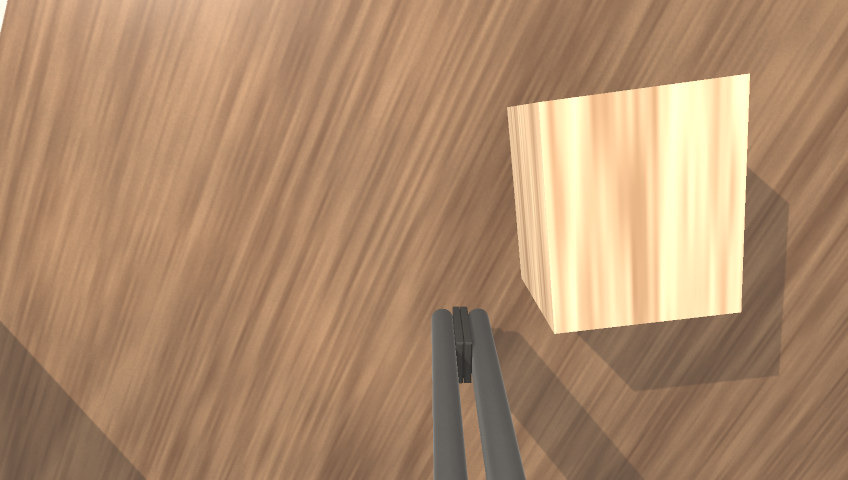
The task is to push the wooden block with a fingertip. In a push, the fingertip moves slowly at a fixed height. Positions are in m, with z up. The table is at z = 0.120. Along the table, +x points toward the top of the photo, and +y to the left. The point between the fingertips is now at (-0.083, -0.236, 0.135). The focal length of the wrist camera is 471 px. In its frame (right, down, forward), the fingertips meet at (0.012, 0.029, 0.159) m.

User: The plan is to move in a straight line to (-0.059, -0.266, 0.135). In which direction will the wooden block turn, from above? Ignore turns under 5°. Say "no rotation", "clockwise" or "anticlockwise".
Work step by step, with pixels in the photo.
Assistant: The push goes from (459, 324) to (553, 258).
In the photo, it goes mostly right.
The center of mass is at (610, 198). Projected to the push's height, it's at (600, 193).
The push's line passes below the center of mass.
Pushing right, below the center of mass, turns it counterclockwise.
Answer: anticlockwise
